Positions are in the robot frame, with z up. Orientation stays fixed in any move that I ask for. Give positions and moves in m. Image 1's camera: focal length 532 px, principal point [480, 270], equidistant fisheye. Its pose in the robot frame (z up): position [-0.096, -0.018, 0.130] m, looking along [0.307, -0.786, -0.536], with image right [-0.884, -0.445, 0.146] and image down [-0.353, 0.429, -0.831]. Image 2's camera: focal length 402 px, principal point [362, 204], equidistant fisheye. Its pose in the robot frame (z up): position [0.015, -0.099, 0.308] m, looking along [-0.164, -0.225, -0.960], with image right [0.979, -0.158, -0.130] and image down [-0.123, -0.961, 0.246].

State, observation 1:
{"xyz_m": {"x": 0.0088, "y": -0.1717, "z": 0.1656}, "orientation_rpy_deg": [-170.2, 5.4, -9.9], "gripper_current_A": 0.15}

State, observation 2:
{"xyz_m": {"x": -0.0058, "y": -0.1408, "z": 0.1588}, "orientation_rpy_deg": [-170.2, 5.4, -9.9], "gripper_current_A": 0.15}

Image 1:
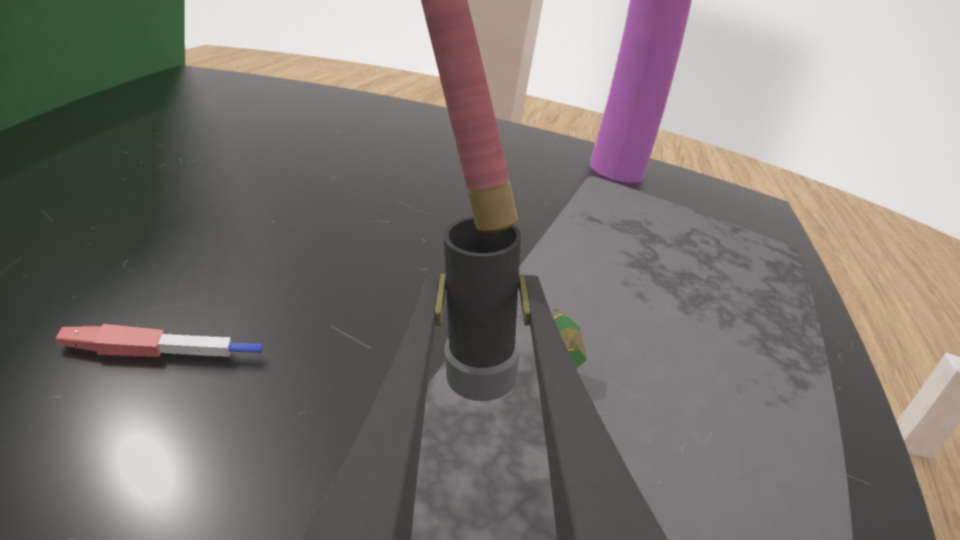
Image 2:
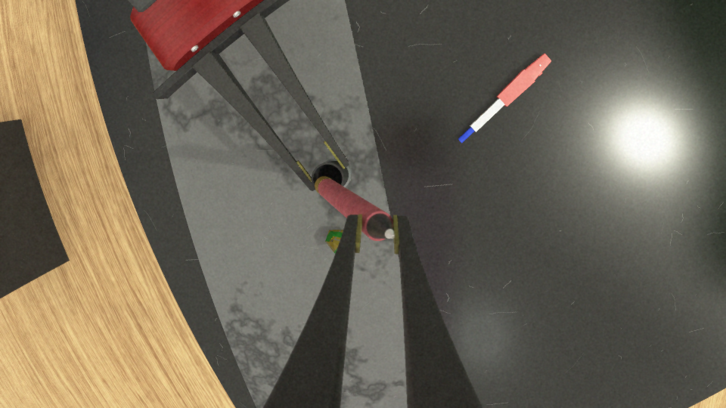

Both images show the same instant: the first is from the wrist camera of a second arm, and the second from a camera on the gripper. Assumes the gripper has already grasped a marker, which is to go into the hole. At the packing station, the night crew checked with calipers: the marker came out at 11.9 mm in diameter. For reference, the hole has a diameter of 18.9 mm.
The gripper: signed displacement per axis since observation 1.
{"x": -0.0146, "y": 0.0309, "z": -0.0068}
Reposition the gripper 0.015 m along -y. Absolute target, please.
{"x": -0.0058, "y": -0.1558, "z": 0.1588}
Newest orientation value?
[-170.2, 5.4, -9.9]
